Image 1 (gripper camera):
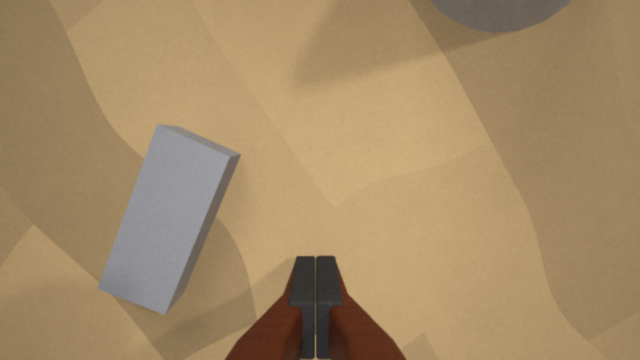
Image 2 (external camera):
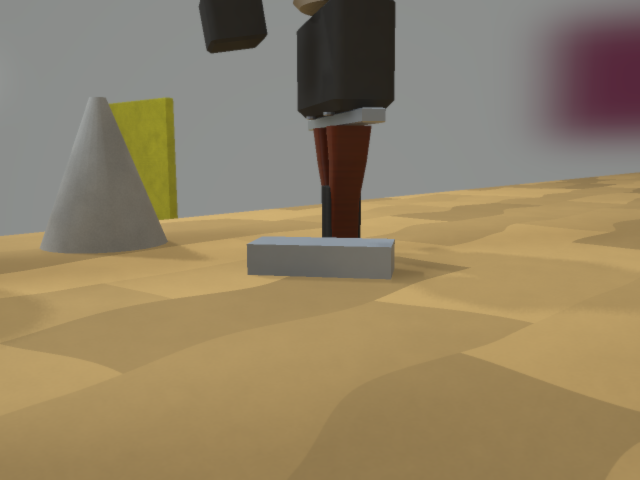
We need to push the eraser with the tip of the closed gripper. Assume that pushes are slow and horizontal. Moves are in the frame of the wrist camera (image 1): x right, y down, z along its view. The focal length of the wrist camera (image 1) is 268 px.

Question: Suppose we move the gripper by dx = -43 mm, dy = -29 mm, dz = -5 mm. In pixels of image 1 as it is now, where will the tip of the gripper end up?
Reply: (189, 199)

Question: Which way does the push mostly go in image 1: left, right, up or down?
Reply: left

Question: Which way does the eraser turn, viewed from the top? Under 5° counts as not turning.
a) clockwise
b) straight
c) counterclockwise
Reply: c

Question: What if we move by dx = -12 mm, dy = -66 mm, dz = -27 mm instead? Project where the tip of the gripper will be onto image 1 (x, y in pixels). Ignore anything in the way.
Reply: (268, 62)

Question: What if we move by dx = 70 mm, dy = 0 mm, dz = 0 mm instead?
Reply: (508, 276)

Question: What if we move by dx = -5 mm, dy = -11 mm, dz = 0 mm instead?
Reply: (302, 245)
